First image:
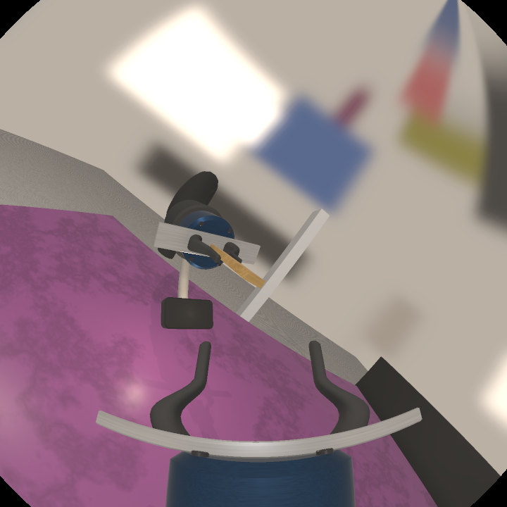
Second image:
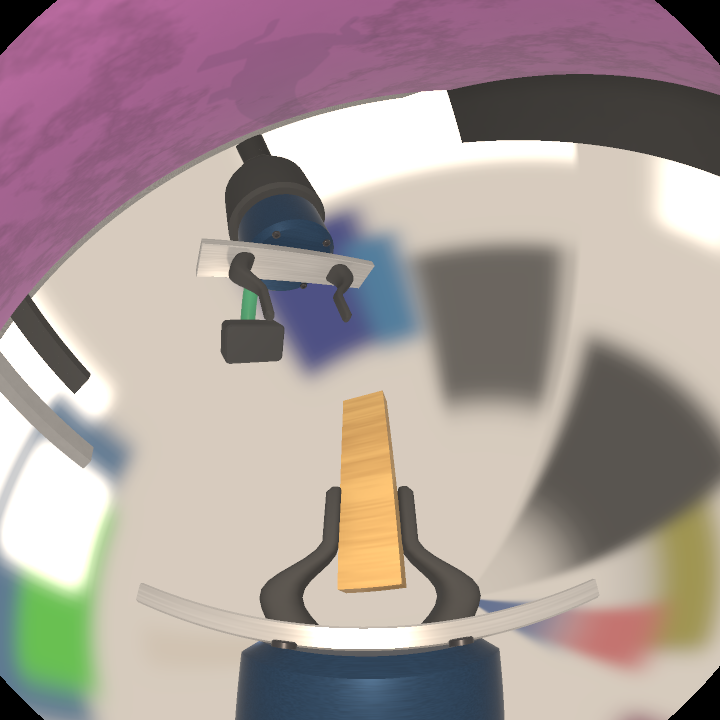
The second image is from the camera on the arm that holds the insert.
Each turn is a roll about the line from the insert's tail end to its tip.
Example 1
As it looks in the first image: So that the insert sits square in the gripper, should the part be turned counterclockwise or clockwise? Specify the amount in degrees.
counterclockwise, 18 degrees
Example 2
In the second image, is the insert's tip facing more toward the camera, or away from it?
away
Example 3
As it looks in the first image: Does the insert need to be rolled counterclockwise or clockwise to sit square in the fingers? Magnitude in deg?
counterclockwise, 18 degrees
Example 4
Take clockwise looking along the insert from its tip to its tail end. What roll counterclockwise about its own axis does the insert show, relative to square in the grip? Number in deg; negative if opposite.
-18
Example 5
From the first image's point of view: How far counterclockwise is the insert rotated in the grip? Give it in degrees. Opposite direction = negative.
-18
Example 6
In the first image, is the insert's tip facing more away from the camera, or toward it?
toward
